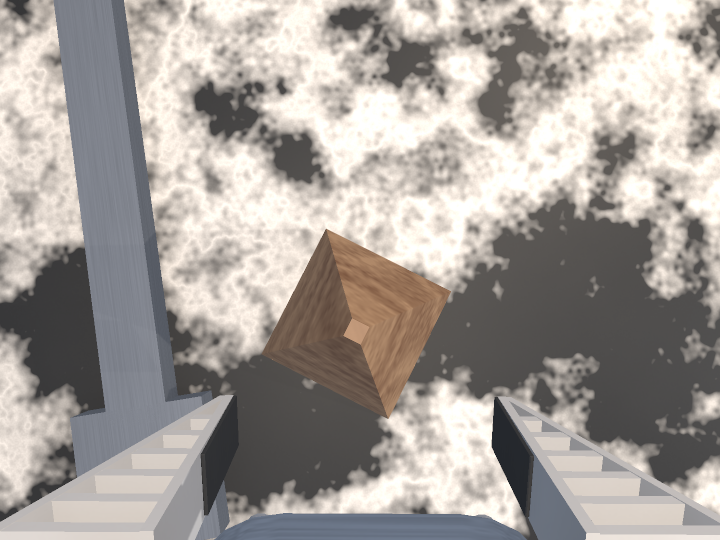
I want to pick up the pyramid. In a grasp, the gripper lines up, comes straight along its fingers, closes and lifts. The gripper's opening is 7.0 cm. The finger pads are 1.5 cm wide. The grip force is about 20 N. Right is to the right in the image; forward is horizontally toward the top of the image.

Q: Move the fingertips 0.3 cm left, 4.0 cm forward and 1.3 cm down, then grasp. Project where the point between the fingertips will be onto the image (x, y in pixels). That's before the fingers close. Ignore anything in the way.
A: [354, 277]

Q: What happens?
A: It slips out as the fingers close.
